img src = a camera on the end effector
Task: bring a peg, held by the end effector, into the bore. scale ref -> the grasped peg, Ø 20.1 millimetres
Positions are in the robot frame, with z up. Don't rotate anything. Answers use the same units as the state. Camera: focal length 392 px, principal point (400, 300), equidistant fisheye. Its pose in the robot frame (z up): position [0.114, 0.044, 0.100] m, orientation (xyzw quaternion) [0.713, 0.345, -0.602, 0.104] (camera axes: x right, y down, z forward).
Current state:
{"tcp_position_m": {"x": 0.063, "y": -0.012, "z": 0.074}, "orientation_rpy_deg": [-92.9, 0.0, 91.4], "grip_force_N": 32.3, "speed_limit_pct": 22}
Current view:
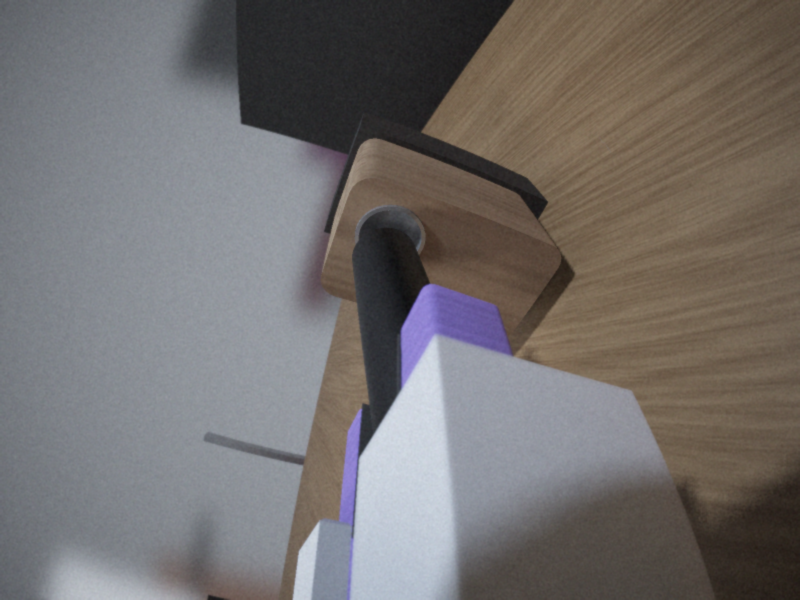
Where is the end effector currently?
{"x": 0.063, "y": -0.012, "z": 0.074}
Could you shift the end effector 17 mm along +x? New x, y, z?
{"x": 0.080, "y": -0.012, "z": 0.074}
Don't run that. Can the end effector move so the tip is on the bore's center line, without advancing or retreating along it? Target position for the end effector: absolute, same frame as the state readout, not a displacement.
{"x": 0.063, "y": -0.012, "z": 0.072}
